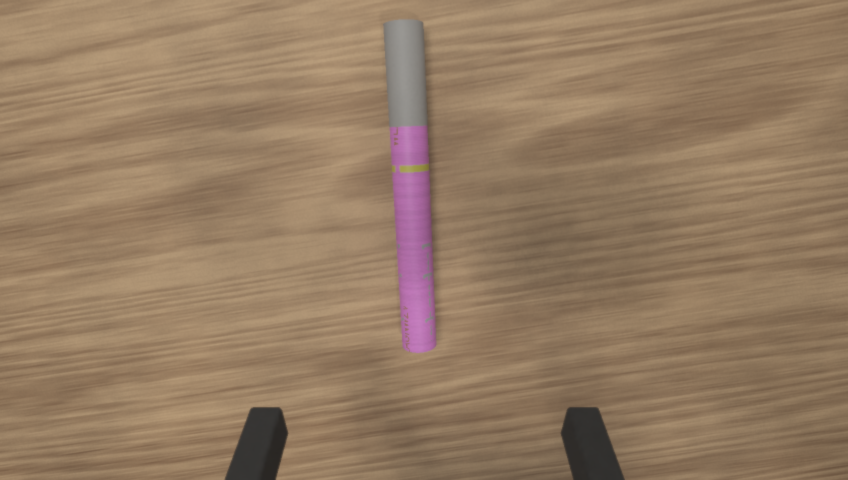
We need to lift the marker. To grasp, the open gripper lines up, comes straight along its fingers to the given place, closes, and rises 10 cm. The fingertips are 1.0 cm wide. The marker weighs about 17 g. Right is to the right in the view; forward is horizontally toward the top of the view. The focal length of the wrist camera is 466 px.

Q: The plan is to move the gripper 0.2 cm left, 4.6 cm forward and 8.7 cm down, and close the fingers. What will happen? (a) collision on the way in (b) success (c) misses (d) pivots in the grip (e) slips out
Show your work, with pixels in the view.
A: Open fingertips: [330, 207] and [508, 206]
Their height above the table: 0.8 cm
Way in: clear.
The fingers overlap it by 1.0 cm from their tips.
Width at the pads: 1.5 cm
Once gripped, the pads press on it about 5° from head-on.
Weight: about 17 g
Center of mass: [411, 196]
The pads can hold that.
Answer: b

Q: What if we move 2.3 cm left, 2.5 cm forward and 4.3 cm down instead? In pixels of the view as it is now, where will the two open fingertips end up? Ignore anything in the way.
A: [251, 285] and [469, 285]

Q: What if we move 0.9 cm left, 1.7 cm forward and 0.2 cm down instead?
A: [249, 361] and [532, 361]
